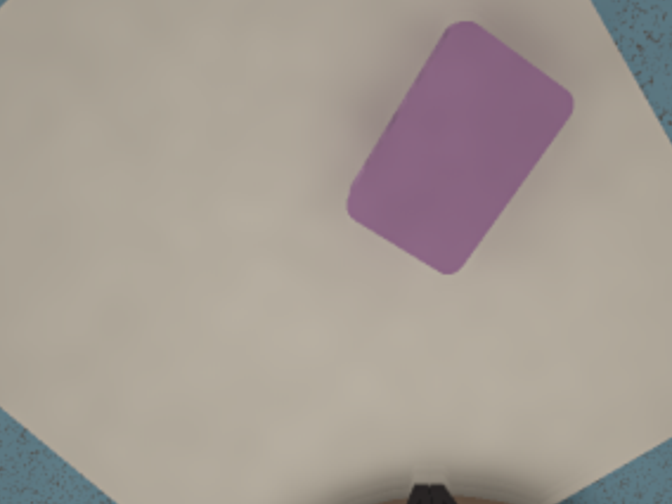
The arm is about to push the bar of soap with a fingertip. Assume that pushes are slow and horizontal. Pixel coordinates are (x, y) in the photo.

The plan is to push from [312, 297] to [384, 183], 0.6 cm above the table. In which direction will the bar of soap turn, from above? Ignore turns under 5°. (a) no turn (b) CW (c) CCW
b
